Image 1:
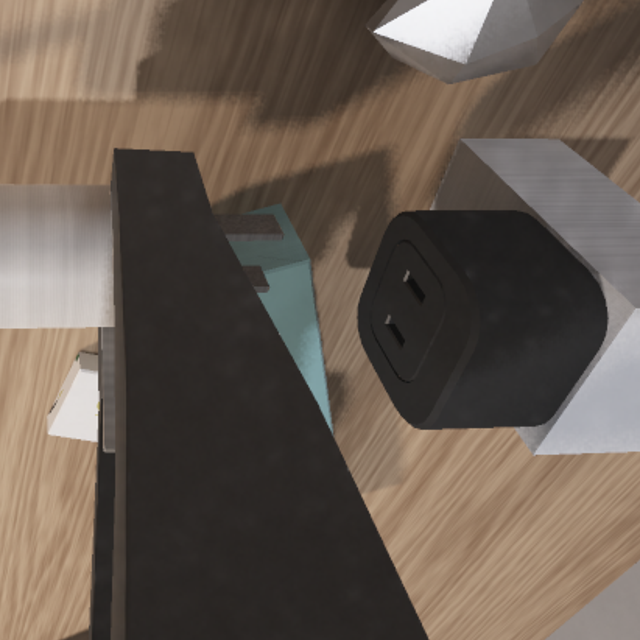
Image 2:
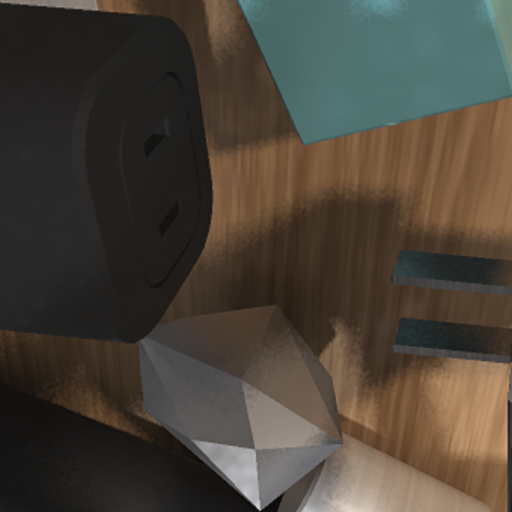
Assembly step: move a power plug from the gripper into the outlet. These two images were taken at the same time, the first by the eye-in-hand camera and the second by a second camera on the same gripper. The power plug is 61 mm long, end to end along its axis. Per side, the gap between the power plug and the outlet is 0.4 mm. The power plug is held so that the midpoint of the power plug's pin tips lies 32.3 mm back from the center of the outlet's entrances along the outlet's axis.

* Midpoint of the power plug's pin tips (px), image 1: (271, 253)
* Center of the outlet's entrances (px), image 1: (404, 310)
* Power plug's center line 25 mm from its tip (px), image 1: (142, 254)
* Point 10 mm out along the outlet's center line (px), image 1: (358, 311)
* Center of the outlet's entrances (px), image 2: (164, 180)
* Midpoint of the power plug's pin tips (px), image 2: (394, 301)
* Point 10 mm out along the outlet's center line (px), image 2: (235, 187)
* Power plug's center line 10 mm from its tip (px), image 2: (462, 308)
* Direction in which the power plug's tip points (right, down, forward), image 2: [-0.99, -0.10, 0.05]
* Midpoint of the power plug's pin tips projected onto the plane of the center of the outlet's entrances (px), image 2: (179, 279)
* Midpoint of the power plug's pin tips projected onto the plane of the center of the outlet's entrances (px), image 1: (433, 252)

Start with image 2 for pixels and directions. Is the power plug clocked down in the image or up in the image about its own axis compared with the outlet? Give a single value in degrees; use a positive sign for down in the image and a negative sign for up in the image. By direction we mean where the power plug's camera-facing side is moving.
0.0

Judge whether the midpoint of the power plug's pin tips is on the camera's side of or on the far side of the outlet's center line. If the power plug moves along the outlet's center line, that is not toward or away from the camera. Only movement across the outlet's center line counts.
Far side

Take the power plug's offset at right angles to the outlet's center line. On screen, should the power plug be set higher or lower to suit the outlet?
higher

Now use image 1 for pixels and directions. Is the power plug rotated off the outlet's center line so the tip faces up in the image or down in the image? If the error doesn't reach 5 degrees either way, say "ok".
ok
